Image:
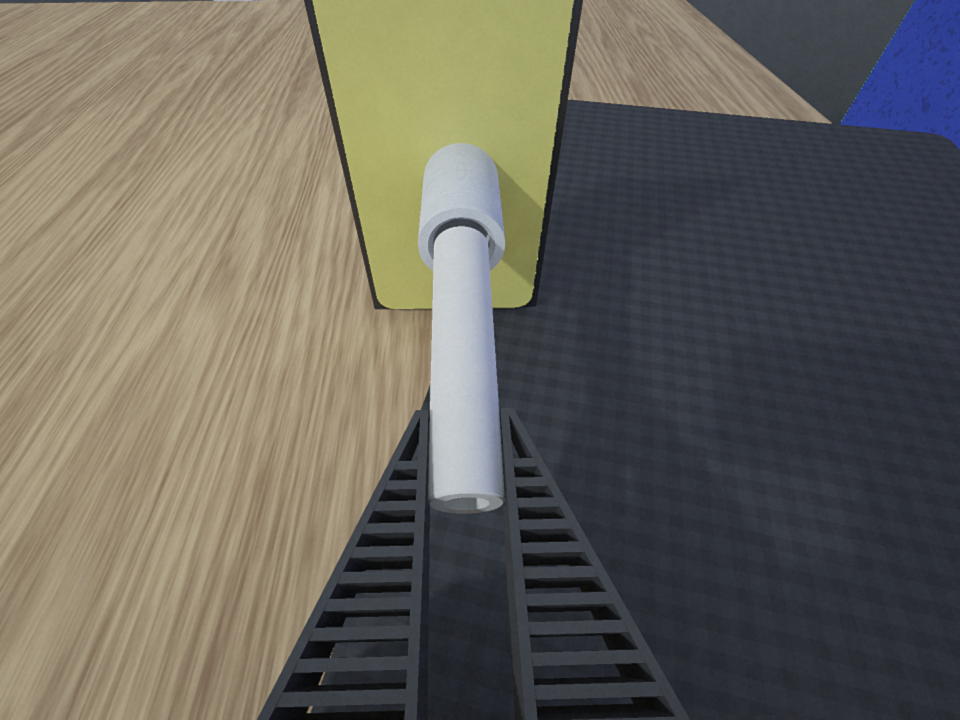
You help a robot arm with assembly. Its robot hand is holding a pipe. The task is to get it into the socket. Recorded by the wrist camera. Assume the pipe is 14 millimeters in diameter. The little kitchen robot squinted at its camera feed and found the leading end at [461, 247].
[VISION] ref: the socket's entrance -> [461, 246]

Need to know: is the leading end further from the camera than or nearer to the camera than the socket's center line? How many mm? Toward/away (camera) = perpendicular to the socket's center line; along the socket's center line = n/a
0 mm
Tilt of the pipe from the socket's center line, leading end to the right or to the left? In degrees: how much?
0°
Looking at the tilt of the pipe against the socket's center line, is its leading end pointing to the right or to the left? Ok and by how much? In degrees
0°
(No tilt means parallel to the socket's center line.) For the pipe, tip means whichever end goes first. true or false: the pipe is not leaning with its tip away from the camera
true
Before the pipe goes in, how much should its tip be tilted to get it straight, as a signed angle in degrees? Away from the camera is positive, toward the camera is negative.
+6°
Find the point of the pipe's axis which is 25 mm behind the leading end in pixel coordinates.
[462, 325]
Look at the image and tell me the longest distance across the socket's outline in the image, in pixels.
57
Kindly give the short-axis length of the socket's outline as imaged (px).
47
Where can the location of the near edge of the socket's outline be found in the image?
[461, 221]
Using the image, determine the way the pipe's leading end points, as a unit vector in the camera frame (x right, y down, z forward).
[-0.02, -0.84, 0.54]
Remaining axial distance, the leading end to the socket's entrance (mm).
1 mm
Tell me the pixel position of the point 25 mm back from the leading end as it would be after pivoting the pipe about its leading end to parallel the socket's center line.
[461, 316]
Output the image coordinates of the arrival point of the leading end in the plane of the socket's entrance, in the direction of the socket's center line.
[461, 245]
